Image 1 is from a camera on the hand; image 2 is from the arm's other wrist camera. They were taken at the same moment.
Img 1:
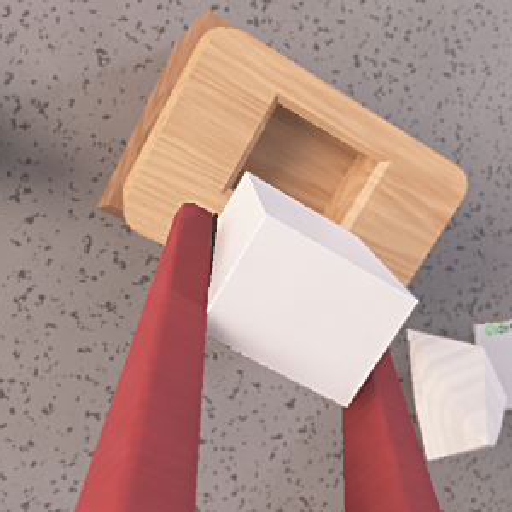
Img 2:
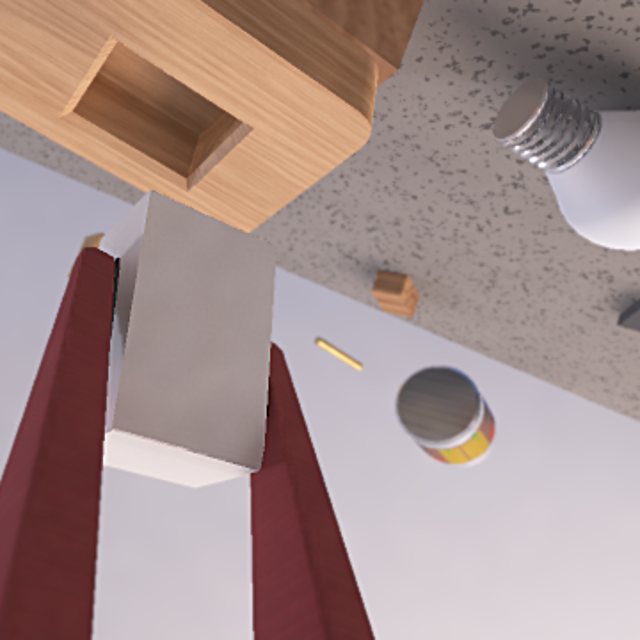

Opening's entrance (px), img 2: [153, 122]
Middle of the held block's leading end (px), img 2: [187, 241]
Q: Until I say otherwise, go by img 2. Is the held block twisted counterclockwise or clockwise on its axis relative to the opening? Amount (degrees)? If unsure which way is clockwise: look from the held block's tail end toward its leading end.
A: Clockwise, 1°
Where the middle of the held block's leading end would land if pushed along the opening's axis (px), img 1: [248, 203]
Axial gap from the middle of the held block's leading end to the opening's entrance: 35.0 mm
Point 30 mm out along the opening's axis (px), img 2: [117, 226]
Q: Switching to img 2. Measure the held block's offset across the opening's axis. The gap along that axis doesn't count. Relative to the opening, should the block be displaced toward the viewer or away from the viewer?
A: Away from the viewer
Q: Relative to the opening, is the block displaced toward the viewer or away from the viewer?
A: Toward the viewer
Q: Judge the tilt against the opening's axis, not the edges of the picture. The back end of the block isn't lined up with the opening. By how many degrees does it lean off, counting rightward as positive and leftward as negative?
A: +7°
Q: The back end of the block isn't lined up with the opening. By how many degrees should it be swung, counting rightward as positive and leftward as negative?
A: -7°
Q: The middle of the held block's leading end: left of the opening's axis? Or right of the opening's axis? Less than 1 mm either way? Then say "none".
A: Right
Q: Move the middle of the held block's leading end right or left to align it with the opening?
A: Left
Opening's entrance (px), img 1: [307, 177]
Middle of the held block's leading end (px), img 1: [277, 245]
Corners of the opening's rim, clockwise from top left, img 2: [114, 47], [241, 128], [184, 184], [69, 117]
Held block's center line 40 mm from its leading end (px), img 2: [161, 444]
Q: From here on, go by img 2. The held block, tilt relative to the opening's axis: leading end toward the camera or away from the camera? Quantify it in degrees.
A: Toward, 3°
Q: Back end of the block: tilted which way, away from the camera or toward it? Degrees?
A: Away from the camera, 3°
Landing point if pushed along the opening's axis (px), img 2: [222, 113]
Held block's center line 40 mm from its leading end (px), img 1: [305, 309]
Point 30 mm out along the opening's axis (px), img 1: [342, 207]
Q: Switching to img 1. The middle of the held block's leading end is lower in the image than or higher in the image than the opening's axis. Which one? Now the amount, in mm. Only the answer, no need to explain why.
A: Lower, 6.0 mm
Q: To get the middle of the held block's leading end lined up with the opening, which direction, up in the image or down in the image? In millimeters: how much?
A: Up, 6.0 mm
